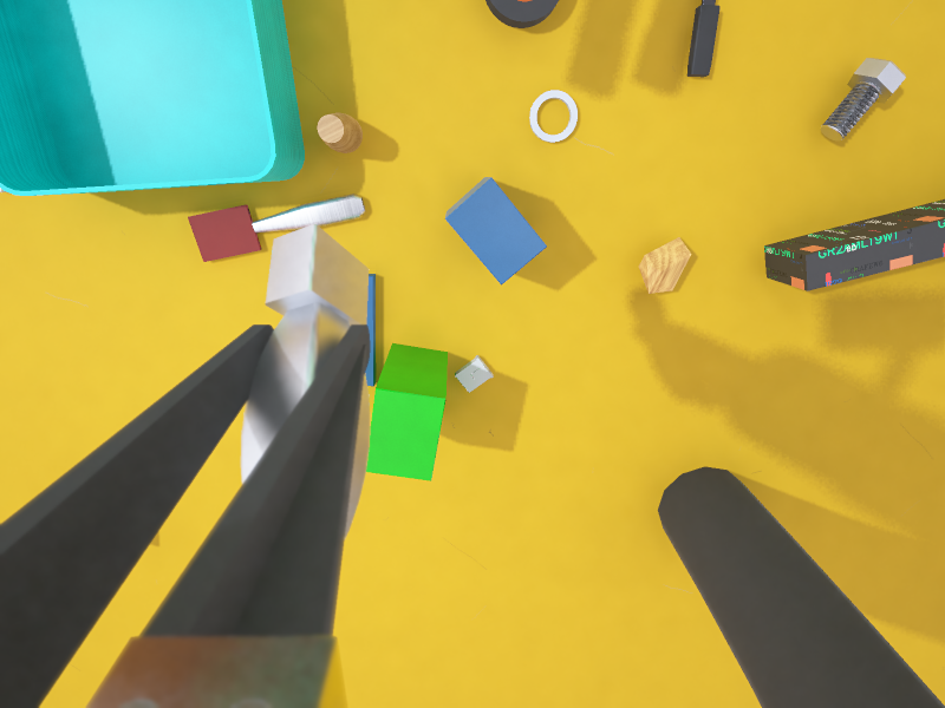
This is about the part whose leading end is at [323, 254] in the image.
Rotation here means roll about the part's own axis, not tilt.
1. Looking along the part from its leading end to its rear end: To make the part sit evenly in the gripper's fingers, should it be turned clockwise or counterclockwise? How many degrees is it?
25 degrees counterclockwise
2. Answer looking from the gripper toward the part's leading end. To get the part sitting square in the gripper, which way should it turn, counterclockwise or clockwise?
Clockwise
